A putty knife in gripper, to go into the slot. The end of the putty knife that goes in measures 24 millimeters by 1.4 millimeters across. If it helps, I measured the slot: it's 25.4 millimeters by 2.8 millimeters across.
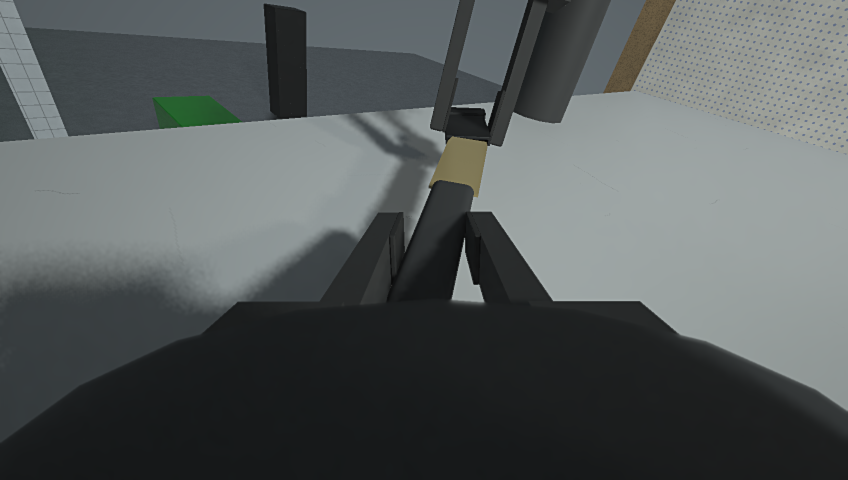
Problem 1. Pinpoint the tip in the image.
[469, 139]

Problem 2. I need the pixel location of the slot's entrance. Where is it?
[468, 141]

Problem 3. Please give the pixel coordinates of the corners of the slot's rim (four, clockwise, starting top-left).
[448, 138], [488, 139], [487, 144], [448, 142]

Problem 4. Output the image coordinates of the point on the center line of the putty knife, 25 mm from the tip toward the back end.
[463, 156]

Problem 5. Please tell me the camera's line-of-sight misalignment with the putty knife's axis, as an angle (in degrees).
22

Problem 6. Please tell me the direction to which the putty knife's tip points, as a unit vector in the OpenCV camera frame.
[0.22, -0.60, 0.77]

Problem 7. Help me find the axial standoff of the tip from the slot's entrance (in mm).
4

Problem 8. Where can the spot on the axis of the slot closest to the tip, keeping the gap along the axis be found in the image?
[468, 143]

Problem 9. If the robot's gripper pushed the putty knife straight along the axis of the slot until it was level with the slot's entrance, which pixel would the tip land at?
[468, 137]

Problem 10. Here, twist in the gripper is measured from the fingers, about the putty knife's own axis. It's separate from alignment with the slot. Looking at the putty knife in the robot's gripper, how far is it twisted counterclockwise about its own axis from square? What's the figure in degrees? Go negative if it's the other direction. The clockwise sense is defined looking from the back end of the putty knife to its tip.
-6

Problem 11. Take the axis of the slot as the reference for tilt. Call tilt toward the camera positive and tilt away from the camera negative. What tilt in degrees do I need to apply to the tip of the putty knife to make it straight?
+3°

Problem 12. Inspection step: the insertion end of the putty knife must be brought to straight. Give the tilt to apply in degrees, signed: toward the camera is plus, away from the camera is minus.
3°

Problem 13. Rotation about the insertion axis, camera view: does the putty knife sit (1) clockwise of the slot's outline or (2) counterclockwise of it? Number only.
1

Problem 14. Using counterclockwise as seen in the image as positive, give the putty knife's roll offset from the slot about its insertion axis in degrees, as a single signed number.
-3

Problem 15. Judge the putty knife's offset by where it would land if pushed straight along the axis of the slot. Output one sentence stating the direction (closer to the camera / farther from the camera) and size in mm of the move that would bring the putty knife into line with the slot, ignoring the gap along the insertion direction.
Move it 3 mm farther from the camera.

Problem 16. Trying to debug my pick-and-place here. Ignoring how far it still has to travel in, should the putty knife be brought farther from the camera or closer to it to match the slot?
Farther

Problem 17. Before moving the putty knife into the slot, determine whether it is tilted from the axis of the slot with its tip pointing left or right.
Right

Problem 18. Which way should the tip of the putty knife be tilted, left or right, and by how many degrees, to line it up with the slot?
Left, 11 degrees
